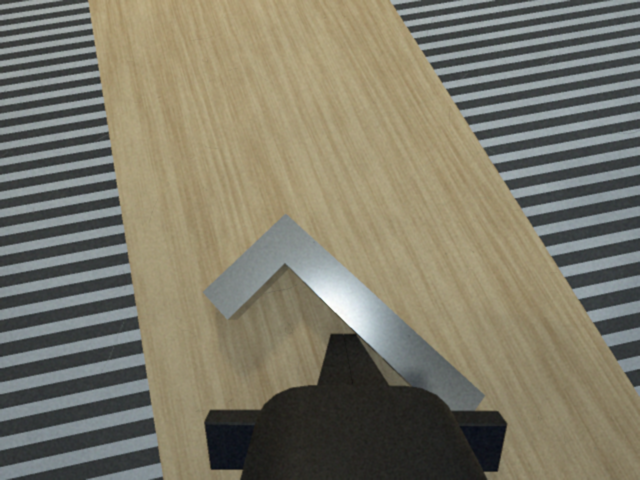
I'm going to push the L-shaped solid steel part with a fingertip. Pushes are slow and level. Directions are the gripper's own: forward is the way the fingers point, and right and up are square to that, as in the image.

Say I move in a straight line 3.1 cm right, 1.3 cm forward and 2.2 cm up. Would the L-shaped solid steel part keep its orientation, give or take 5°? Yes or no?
No

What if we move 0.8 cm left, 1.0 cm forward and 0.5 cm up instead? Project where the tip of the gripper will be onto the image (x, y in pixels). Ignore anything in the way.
(326, 329)
